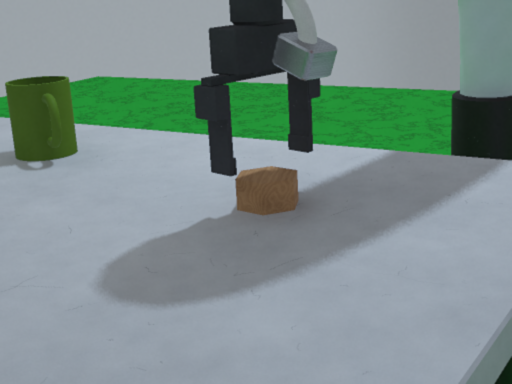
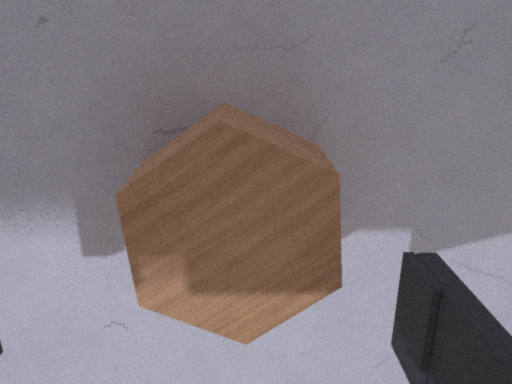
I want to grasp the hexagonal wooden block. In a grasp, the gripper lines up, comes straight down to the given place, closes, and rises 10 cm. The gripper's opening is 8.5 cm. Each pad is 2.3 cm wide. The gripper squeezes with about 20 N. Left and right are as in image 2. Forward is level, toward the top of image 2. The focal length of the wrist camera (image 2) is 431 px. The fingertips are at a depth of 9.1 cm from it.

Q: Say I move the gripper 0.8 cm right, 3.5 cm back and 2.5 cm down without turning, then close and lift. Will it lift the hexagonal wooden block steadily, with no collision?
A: No

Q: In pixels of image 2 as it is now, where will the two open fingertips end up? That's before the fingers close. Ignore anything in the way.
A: [91, 356] and [380, 351]

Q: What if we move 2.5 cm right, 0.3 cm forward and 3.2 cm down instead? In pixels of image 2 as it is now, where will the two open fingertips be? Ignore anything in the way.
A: [147, 228] and [448, 225]

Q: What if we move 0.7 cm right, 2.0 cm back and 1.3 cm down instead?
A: [63, 342] and [396, 337]
